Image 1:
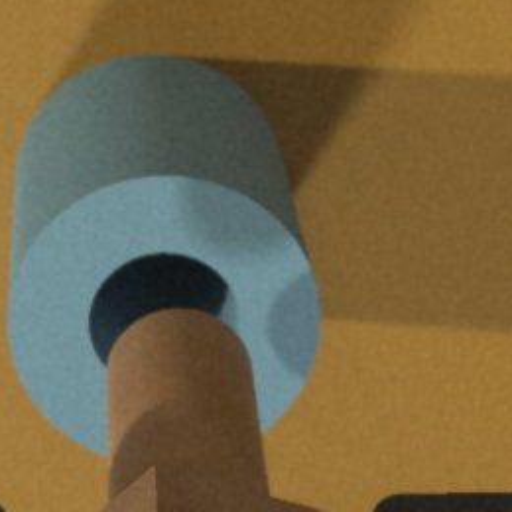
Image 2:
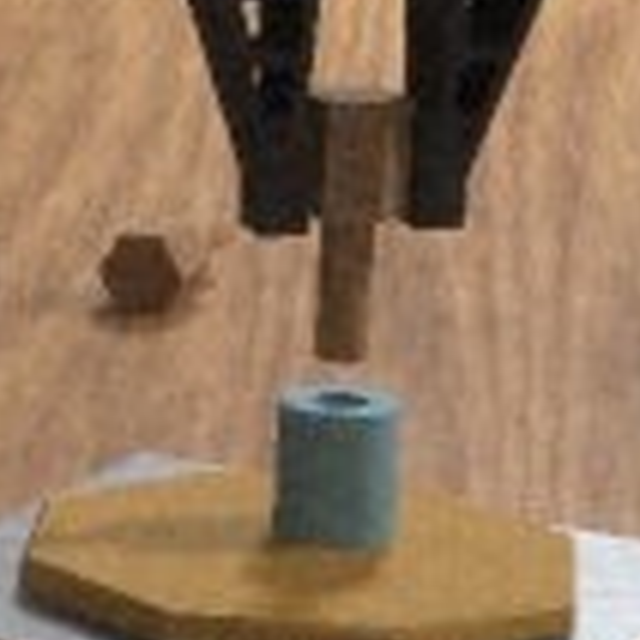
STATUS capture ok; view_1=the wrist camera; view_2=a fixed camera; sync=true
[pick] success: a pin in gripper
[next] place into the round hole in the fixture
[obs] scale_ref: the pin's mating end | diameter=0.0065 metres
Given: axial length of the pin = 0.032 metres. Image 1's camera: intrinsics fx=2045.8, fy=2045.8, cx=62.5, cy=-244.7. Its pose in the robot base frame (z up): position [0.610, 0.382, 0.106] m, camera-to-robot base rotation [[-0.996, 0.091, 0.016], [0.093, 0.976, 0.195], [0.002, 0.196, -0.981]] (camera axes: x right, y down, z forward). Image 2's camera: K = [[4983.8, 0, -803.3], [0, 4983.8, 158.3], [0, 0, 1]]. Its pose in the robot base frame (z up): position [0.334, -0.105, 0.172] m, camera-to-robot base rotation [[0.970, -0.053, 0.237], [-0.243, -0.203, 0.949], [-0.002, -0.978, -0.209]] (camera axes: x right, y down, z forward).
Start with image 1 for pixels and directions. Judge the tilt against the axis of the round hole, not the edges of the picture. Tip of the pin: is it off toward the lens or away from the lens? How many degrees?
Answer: Toward the lens, 2°
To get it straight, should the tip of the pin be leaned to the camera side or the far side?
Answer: Lean it 2° to the far side.
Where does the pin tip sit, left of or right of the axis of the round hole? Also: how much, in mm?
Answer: 0.4 mm right
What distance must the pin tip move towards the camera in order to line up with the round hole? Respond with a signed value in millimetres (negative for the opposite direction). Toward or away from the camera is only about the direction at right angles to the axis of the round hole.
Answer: -0.5
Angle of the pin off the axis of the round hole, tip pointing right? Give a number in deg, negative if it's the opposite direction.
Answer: 1
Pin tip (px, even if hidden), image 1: (178, 367)
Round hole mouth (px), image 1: (164, 323)
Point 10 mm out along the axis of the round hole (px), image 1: (176, 434)
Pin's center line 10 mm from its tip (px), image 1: (188, 498)
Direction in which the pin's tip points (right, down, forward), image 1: [0.02, -0.23, 0.97]
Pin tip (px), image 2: (340, 359)
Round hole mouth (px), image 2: (340, 400)
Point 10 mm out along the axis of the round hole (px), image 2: (343, 320)
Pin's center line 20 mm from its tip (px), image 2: (349, 196)
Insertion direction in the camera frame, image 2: [0.00, 0.98, 0.21]
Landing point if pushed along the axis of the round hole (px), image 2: (338, 401)
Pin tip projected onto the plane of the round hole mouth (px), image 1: (172, 313)
